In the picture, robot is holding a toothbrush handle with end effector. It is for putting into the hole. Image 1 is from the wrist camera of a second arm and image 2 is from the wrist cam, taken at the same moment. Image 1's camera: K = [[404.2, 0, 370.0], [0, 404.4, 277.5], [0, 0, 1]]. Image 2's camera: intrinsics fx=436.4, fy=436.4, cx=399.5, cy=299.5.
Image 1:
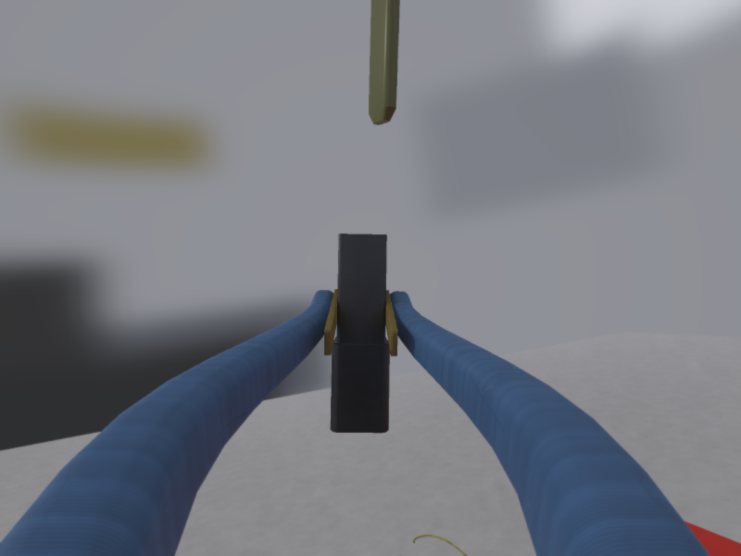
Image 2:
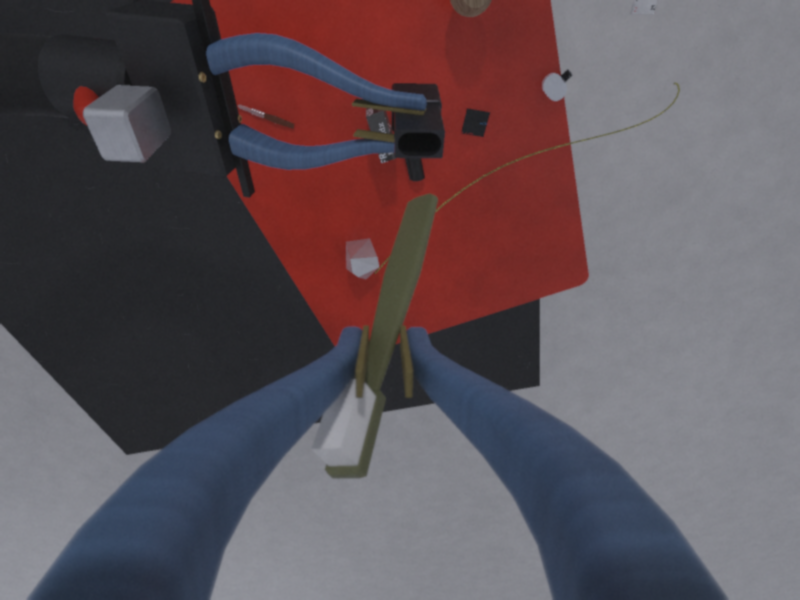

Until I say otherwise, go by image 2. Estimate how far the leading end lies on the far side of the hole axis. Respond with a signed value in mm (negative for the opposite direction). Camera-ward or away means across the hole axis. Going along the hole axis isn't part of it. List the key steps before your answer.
Image 2: leading end at [423, 198], hole at [419, 144]
Image 1: leading end at [381, 122], hole at [362, 239]
Let g be the gap along the axis, d the offset away from image 2's camera, and s the offset to the right in image 2
s ≈ -1.0 mm
In image 2 it looks 24.4 mm out along the axis: 0.43 g + 0.9 d = 24.4
In image 1 it looks 43.2 mm out along the axis: 0.99 g - 0.02 d - 0.13 s = 43.2
Solving: g = 43.6 mm, d = 6.3 mm
Final answer: 6.3
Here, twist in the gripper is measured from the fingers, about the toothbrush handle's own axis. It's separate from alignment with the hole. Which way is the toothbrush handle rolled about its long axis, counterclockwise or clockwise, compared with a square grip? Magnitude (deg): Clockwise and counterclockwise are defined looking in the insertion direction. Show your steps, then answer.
Across its leading end, its midline runs from [414, 200] to [432, 195]
Square in the fingers, that would run from [414, 196] to [433, 199]
So it's rolled about 26° counterclockwise
Final answer: Counterclockwise, 26 deg
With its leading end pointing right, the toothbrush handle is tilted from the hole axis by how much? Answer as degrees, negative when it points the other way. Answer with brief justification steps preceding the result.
Leading end at [423, 198]
50 mm back along its center line: [404, 264]
If it were straight, that would be at [431, 266]
The difference has a component of 26.0 px left
At about 2.5 px/mm, that's 26.0 / 2.5 = 10.4 mm
Its tail end leans asin(10.4 / 50) = 12° that way, so its leading end points right
Final answer: 12
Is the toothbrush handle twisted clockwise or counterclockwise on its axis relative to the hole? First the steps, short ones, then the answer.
Across its leading end, its midline runs from [414, 200] to [432, 195]
Matched to the hole, that would run from [413, 196] to [433, 199]
So it's rolled about 26° counterclockwise
Final answer: Counterclockwise
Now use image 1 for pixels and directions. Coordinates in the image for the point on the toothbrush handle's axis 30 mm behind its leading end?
[384, 34]
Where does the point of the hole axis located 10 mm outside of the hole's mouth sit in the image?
[363, 212]
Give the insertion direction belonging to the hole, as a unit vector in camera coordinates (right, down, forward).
[-0.02, 1.00, -0.04]
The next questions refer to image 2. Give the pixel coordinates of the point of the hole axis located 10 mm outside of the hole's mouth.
[420, 153]
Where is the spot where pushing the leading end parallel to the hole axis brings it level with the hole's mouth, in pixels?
[418, 155]
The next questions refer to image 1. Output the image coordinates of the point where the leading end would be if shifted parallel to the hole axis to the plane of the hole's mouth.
[379, 239]
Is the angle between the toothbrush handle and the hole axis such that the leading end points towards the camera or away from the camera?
Away
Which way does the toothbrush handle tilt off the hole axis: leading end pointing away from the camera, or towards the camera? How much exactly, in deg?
Away, 12 deg
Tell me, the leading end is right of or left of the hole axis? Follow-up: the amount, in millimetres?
Right, 6.2 mm
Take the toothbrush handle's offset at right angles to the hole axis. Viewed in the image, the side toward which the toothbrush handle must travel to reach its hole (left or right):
Left
